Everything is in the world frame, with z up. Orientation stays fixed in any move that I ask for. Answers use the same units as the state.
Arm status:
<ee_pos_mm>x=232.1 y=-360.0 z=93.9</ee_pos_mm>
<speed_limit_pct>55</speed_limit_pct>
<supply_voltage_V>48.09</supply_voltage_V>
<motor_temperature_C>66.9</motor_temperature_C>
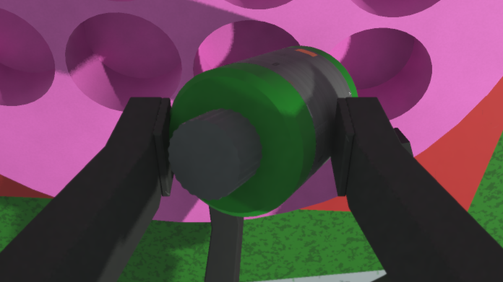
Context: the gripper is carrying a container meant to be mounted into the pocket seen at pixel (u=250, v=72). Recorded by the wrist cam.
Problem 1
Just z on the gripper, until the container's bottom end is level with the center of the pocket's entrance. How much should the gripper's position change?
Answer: x=0.0 y=0.0 z=-16.5
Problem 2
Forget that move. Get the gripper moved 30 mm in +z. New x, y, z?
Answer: x=232.1 y=-360.0 z=123.9
